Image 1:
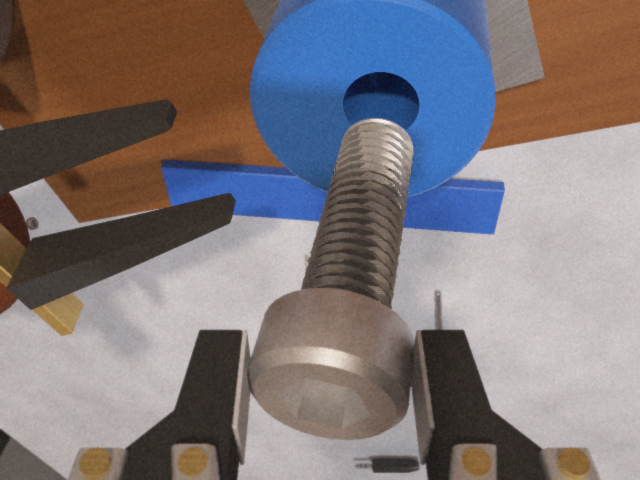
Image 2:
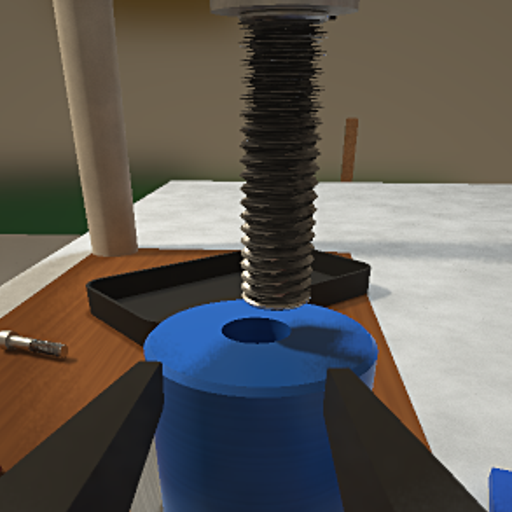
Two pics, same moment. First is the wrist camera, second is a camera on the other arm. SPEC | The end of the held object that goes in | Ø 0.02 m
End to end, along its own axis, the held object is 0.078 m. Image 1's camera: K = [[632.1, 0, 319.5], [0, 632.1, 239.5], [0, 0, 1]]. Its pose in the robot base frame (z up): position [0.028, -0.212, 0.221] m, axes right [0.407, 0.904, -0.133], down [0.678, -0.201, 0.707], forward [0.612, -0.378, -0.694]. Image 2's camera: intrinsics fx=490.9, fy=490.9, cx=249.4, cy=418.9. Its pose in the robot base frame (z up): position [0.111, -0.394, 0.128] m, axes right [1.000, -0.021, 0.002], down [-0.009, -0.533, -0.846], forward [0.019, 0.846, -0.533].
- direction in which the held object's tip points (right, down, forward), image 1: [0.19, -0.71, 0.68]
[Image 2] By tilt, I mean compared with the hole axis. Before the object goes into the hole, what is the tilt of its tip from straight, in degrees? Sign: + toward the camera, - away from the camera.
-3.5°
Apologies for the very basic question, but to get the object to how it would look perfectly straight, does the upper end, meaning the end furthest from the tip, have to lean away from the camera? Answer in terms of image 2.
Yes
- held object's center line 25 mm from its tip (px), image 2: [278, 204]
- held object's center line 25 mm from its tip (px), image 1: [364, 209]
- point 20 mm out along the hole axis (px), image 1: [375, 150]
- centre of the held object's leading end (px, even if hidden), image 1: [377, 146]
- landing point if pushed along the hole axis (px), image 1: [380, 123]
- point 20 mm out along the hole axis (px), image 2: [256, 262]
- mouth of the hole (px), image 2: [256, 329]
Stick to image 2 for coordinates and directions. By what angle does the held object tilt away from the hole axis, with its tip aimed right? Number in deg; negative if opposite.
+0.3
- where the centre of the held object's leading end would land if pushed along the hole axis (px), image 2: [274, 332]
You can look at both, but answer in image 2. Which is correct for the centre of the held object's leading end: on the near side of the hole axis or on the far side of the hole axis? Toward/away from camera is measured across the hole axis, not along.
near side
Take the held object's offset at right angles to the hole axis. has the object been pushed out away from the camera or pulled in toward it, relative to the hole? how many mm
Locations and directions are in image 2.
pulled in toward the camera, 1.9 mm
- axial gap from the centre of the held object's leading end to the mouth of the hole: 10.5 mm
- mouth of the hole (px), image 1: [380, 105]
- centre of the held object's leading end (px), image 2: [275, 298]
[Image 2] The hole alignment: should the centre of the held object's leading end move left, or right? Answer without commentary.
left
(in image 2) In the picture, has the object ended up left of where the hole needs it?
No
